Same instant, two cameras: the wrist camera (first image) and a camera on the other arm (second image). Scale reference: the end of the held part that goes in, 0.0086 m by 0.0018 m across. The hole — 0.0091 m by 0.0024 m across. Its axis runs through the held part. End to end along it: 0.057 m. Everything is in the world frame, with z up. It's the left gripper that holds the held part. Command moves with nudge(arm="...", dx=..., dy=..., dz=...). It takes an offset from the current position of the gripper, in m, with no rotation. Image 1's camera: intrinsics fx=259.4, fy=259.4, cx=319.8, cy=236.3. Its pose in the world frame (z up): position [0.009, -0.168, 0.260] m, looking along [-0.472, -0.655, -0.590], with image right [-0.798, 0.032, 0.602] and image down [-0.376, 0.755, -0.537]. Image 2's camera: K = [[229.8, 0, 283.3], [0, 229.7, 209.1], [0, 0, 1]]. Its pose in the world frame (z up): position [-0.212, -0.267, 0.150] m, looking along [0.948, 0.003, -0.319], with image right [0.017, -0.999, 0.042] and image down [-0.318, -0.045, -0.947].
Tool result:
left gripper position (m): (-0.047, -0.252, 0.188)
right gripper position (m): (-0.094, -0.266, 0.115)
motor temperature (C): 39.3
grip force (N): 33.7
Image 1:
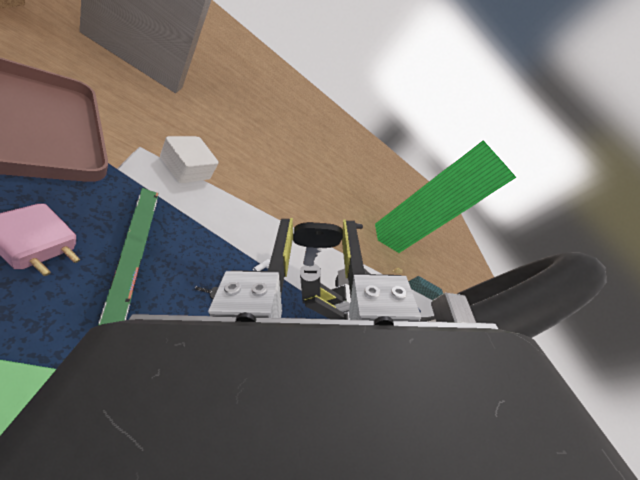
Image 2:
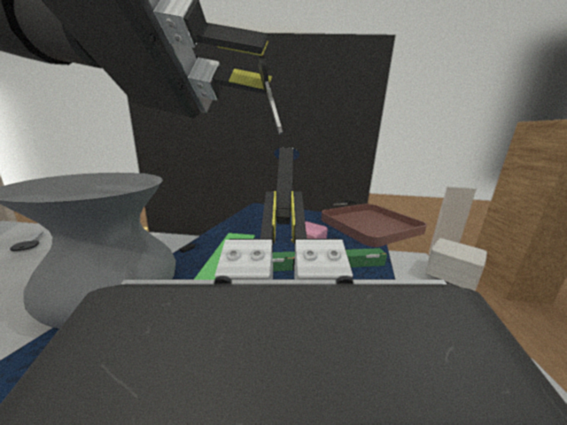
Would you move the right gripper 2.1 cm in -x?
nudge(arm="right", dx=-0.021, dy=0.000, dz=0.000)
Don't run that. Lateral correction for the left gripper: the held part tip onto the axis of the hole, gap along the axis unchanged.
nudge(arm="left", dx=0.000, dy=-0.004, dz=0.000)
